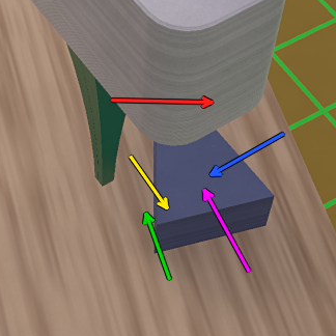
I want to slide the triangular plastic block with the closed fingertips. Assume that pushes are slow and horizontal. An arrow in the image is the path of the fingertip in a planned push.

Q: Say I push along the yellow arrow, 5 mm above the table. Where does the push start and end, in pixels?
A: From (130, 156) to (166, 207)

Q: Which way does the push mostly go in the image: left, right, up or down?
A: down

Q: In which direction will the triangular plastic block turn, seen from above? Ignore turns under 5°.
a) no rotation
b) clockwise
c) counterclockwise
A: c
